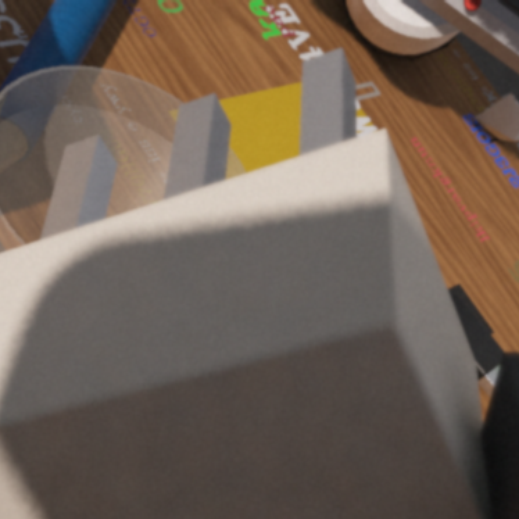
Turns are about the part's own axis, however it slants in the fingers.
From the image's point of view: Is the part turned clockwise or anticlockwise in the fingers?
anticlockwise
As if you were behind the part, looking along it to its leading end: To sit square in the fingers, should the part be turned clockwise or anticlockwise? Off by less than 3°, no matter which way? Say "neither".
clockwise
